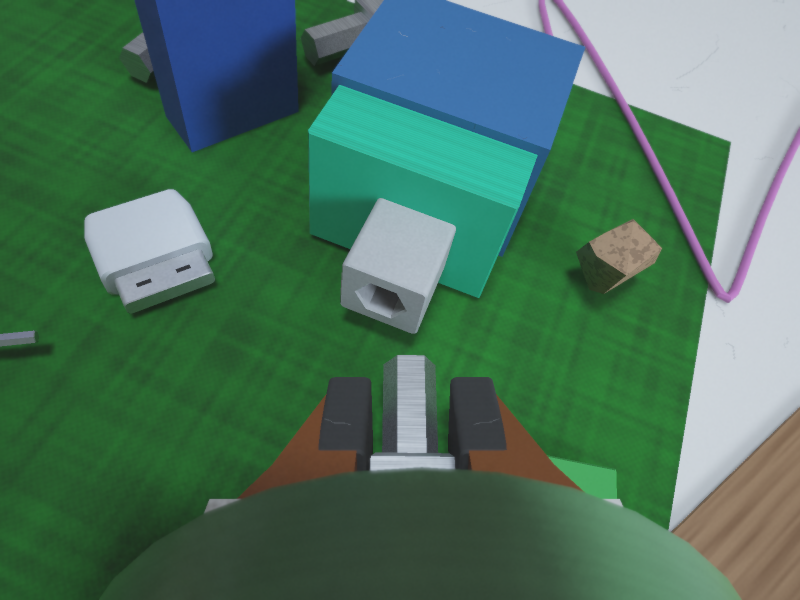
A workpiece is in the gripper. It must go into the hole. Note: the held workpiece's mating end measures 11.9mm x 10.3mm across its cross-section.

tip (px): (409, 364)
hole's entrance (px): (380, 301)
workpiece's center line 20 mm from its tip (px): (410, 451)
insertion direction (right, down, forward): [0.35, -0.77, 0.53]
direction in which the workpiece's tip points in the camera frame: [0.00, -0.86, 0.51]
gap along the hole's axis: 11.5 mm
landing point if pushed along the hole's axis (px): (426, 324)
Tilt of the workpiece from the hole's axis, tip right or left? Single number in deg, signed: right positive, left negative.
-21
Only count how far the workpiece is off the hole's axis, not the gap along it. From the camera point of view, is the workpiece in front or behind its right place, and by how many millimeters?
Behind, 1.5 mm
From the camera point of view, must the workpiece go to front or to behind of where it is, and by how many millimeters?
To front, 1.5 mm
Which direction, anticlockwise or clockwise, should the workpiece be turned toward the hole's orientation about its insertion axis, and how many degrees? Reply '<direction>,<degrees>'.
clockwise,4
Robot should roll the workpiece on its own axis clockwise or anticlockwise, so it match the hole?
clockwise
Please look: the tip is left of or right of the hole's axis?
right
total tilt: 21 degrees
